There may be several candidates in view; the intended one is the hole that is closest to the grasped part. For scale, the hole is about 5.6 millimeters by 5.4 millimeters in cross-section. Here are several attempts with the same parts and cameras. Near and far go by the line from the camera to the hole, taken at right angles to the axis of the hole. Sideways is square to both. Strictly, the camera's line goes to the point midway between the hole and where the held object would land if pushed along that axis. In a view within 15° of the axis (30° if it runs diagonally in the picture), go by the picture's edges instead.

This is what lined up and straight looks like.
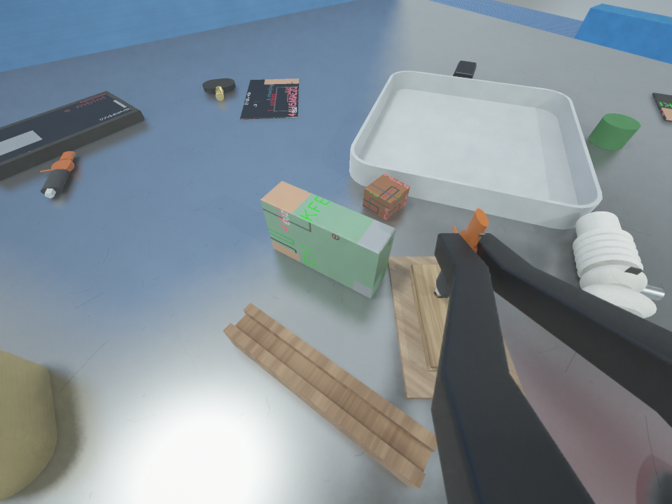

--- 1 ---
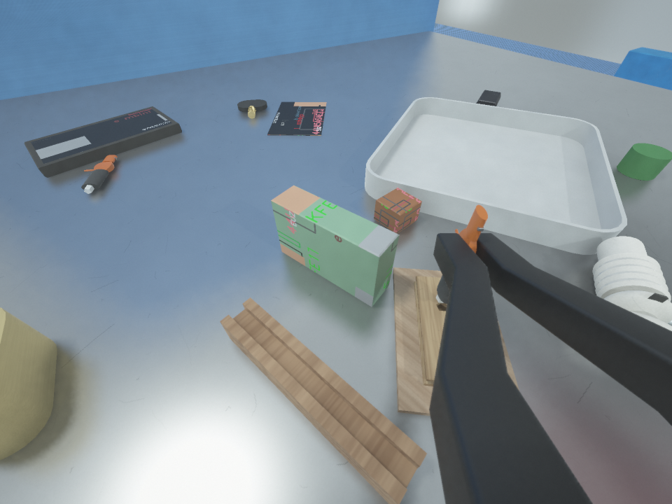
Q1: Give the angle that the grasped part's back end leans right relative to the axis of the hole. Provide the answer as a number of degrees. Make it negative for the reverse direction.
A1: 0.4
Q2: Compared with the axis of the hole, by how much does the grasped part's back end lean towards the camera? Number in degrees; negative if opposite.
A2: -3.1
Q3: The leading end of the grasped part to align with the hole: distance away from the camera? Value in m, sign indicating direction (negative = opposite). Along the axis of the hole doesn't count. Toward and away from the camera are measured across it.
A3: -0.0021
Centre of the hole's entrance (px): [442, 306]

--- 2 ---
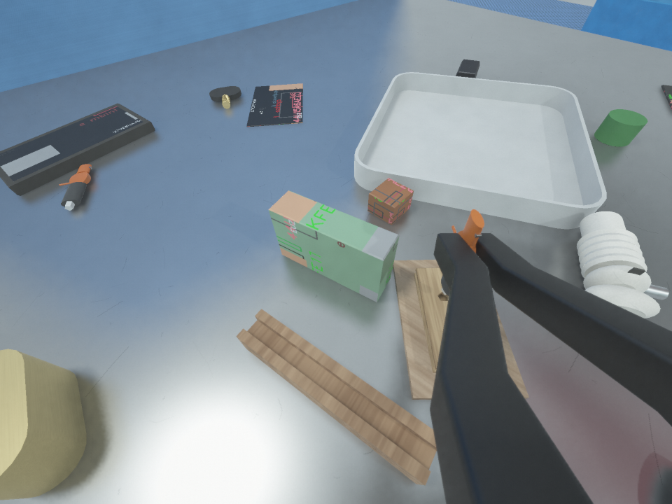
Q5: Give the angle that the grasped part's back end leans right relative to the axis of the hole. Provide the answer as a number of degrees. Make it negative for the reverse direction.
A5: -2.3
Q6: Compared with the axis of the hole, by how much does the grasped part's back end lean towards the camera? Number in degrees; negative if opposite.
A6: 2.5
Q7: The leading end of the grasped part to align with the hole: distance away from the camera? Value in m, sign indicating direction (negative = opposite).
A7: 0.0001
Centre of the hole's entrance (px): [443, 296]

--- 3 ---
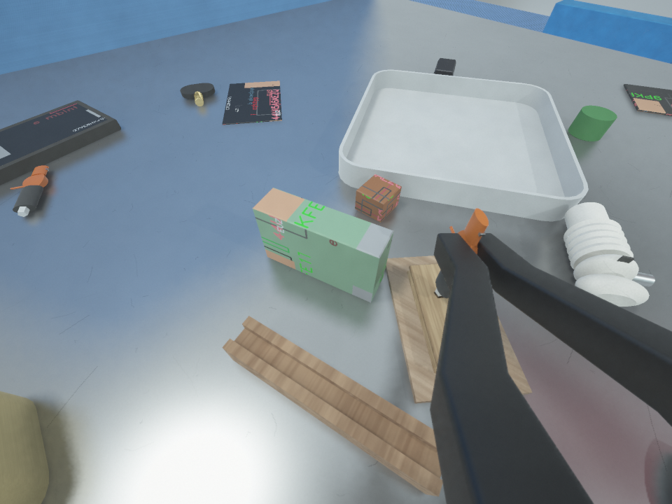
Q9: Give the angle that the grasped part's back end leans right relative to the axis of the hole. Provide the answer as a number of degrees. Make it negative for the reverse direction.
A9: -0.2
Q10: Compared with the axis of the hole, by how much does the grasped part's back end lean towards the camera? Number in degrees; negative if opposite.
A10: -0.3
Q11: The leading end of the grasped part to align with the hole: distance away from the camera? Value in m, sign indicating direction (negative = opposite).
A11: -0.0001
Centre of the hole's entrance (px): [439, 293]

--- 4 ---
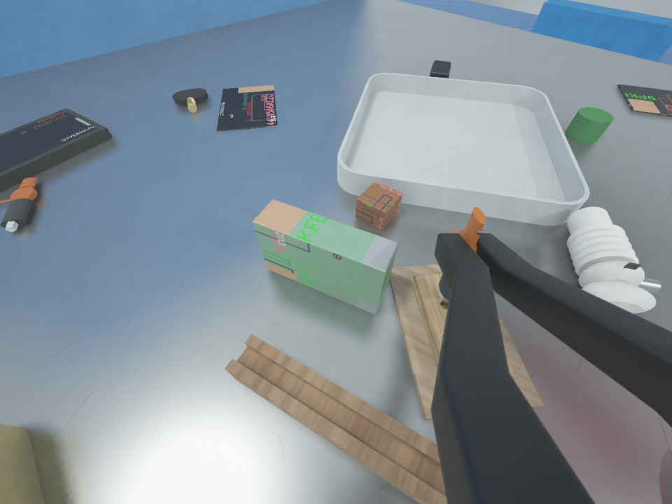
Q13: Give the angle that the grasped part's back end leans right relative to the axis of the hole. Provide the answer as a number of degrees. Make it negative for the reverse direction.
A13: -3.4
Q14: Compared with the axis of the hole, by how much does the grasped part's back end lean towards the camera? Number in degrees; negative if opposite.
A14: -0.9
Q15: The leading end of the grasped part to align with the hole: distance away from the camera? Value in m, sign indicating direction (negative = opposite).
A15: -0.0031
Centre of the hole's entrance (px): [445, 304]

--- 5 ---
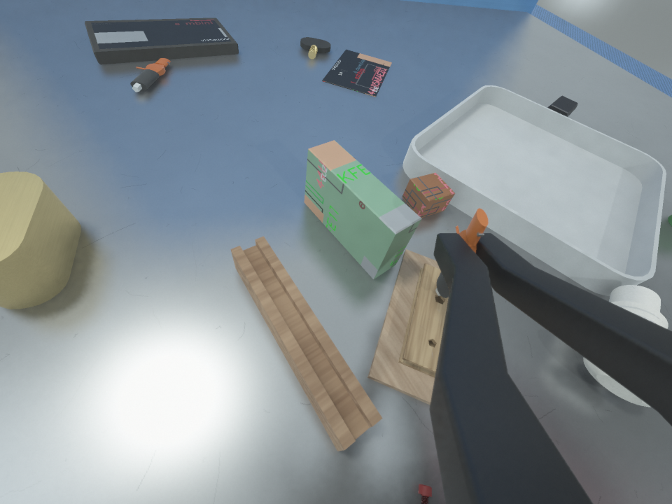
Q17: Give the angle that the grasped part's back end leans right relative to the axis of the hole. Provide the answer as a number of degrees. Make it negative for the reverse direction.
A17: -7.4
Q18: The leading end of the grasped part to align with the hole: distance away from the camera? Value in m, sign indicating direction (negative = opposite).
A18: -0.0024
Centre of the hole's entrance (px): [439, 299]

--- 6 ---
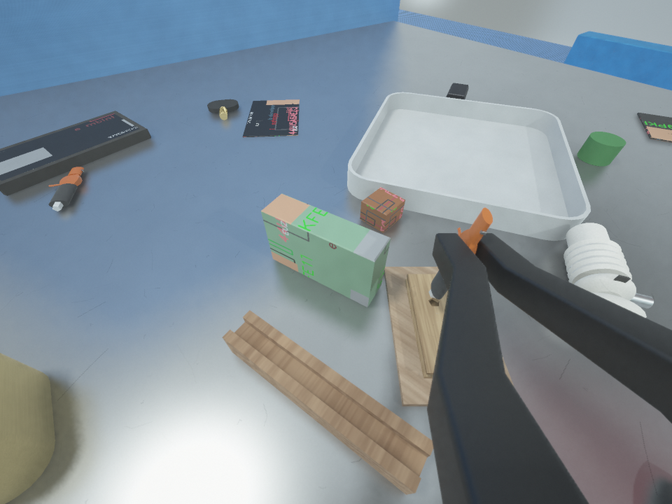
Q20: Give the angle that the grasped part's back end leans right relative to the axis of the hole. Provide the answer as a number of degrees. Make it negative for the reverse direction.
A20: 5.9
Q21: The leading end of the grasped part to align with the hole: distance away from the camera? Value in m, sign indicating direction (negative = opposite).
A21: 0.0015
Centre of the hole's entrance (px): [434, 302]

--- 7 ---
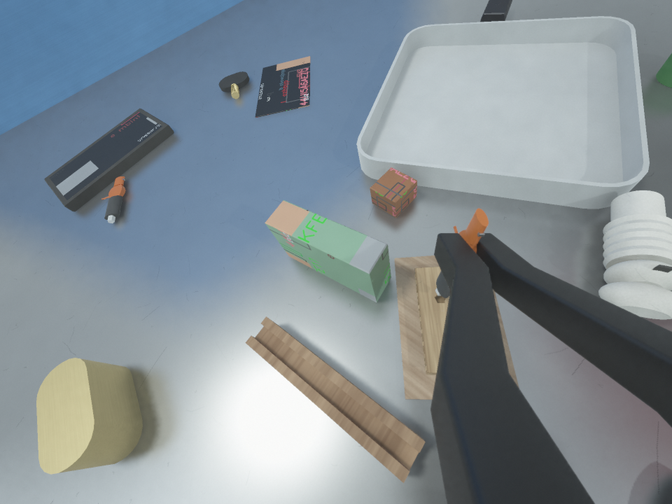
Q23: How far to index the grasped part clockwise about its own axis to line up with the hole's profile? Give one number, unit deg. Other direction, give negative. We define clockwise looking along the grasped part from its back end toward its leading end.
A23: 0.6
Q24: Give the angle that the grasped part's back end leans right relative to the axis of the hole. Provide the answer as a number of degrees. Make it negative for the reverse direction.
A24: 7.2
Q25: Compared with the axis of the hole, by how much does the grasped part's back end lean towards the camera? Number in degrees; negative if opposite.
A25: -12.6
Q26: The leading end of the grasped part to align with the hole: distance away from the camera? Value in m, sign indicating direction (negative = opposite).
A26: -0.0009
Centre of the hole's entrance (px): [440, 298]
